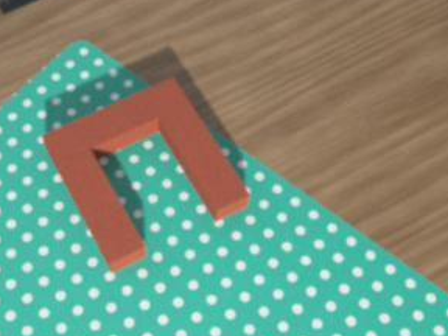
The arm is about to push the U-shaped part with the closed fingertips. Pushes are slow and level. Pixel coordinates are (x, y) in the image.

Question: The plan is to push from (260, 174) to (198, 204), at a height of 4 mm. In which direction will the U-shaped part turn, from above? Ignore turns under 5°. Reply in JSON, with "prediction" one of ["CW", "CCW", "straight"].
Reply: {"prediction": "CW"}
